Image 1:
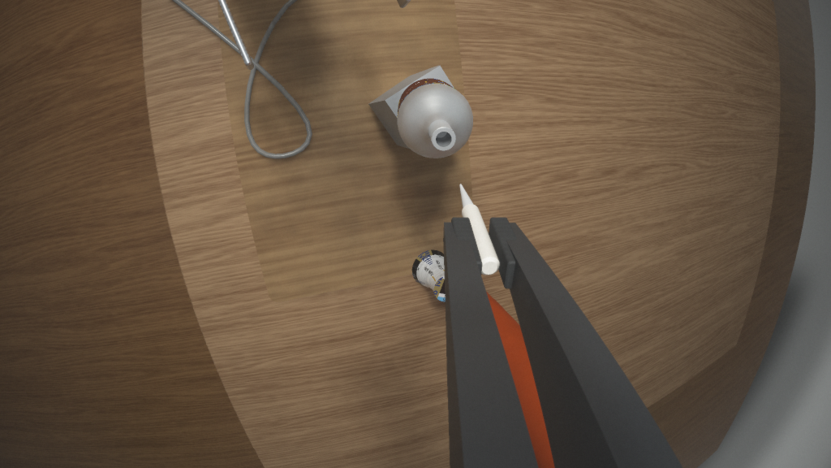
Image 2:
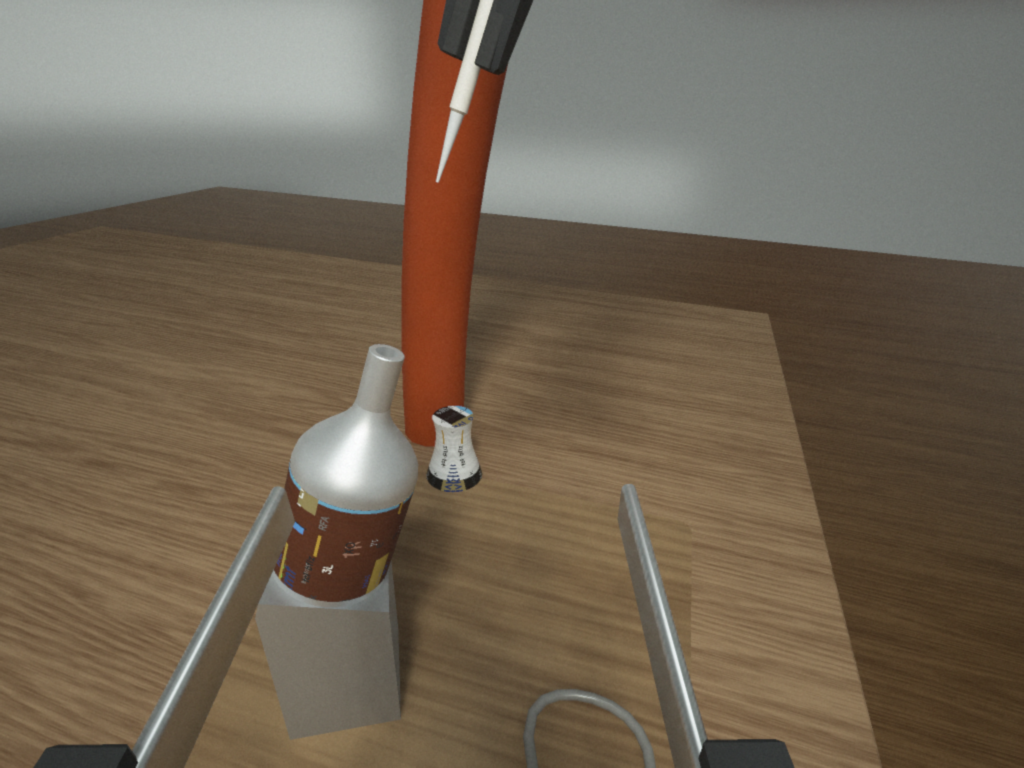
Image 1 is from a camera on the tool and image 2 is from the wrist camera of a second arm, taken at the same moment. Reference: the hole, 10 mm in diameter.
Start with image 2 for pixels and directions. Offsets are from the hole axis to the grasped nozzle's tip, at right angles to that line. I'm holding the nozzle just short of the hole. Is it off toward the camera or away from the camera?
It's off away from the camera.
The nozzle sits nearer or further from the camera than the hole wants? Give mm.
Further, 3.1 mm.
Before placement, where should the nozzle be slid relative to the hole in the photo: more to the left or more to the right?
It should be slid more to the left.
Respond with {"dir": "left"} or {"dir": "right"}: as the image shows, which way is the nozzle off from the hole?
{"dir": "right"}
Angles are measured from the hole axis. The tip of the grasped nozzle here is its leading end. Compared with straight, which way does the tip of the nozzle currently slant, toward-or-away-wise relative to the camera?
Toward the camera
